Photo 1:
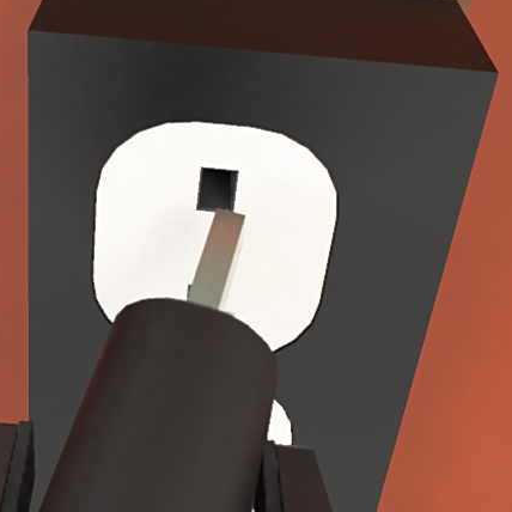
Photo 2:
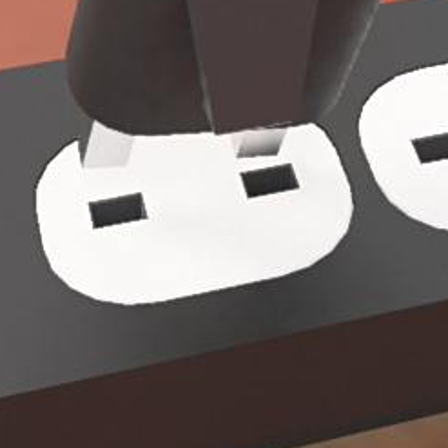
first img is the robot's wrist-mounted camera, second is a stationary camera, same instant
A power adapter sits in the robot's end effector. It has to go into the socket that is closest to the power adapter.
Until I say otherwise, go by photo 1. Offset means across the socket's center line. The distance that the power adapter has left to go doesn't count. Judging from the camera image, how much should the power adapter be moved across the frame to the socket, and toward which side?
2.4 mm toward the left

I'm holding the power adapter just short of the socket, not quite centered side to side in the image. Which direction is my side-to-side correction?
Leftward.

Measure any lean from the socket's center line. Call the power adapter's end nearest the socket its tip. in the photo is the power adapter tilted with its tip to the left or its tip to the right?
right

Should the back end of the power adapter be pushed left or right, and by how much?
Right, 13°

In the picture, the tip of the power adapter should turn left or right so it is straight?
left

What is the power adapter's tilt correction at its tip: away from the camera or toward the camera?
The tip needs 11° away from the camera.

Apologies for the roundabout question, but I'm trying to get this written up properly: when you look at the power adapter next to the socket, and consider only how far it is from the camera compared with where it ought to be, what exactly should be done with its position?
Move it farther from the camera
